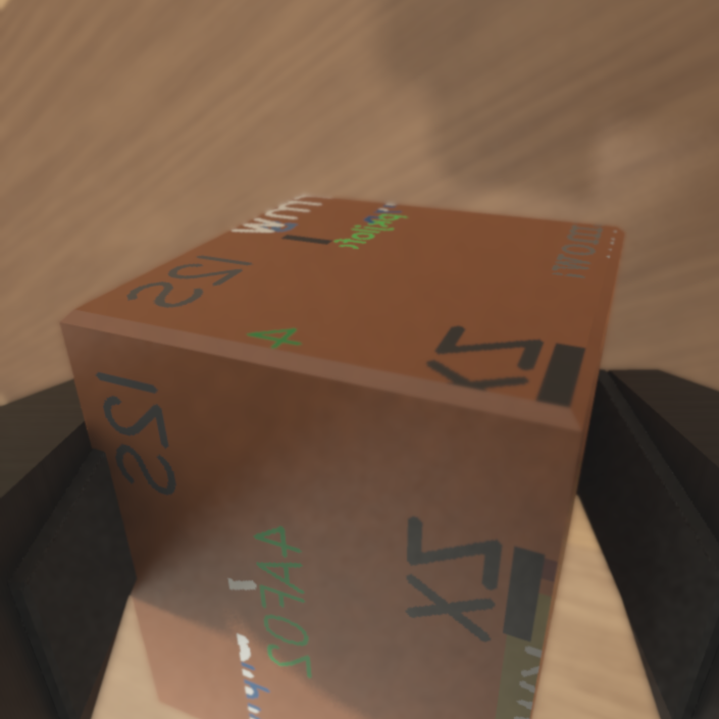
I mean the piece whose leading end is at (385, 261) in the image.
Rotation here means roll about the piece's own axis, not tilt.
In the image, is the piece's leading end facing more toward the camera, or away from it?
Toward
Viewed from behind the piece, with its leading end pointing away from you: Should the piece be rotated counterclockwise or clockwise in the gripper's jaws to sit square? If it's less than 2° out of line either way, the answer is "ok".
Clockwise
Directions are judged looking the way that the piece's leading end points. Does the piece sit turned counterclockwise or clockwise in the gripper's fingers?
Counterclockwise
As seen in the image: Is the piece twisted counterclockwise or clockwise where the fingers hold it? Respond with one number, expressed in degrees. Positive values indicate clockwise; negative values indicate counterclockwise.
+23
